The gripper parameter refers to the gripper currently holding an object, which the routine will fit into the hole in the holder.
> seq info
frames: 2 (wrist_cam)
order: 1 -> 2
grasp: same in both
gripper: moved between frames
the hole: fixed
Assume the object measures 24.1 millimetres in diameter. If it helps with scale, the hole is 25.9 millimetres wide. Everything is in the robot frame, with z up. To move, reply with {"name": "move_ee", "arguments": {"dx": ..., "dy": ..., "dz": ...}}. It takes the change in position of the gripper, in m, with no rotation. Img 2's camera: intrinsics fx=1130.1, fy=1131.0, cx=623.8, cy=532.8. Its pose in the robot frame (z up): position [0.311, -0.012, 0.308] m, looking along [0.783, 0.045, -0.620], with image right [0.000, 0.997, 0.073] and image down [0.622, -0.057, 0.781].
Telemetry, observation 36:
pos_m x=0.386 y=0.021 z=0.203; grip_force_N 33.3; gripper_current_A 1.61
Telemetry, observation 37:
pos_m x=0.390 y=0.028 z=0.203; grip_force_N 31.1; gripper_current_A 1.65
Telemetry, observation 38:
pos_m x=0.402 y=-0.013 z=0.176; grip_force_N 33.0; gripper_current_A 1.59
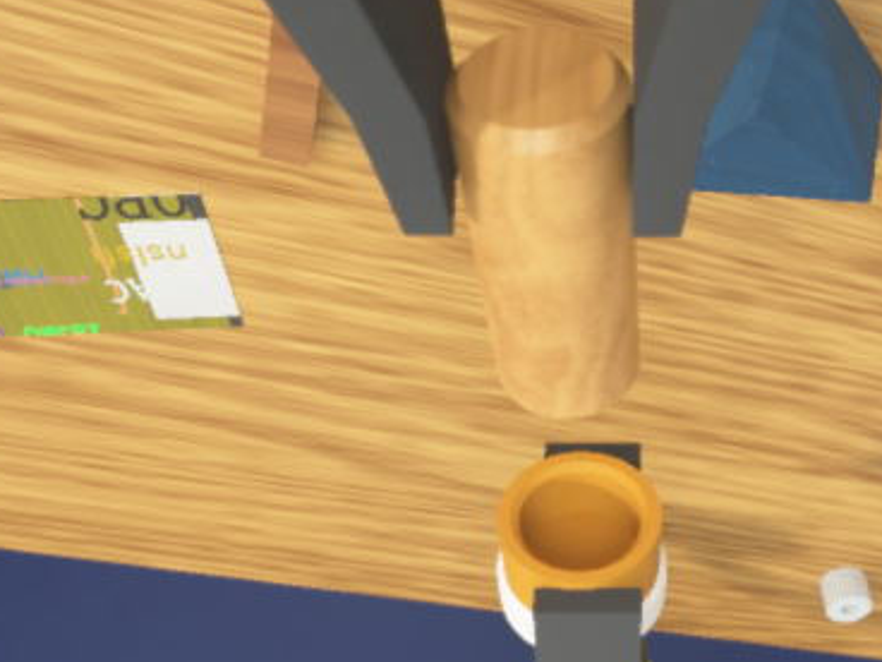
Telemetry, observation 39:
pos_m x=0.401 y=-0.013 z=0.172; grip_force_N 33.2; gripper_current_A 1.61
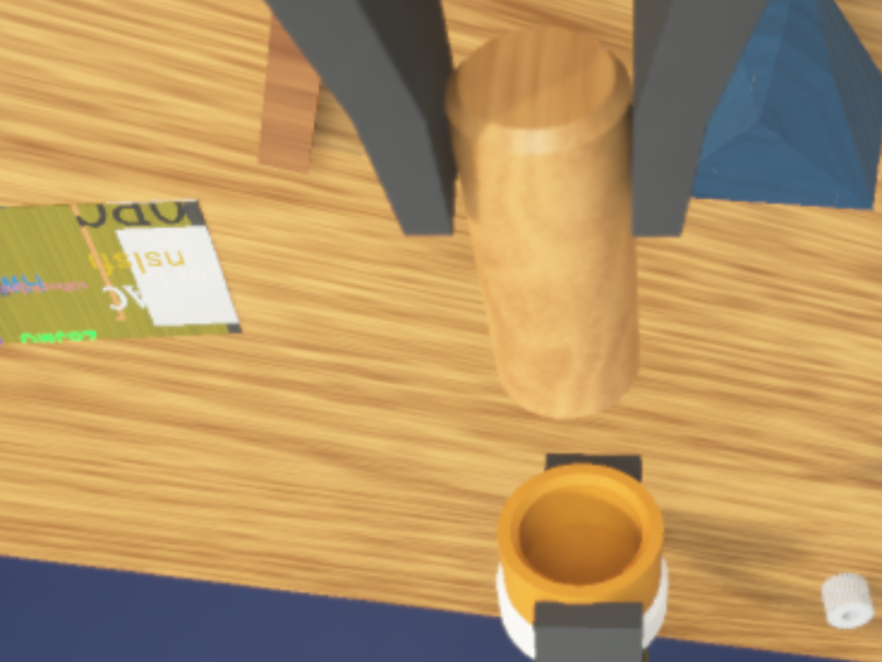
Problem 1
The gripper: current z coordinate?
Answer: 0.172

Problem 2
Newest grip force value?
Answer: 33.2 N
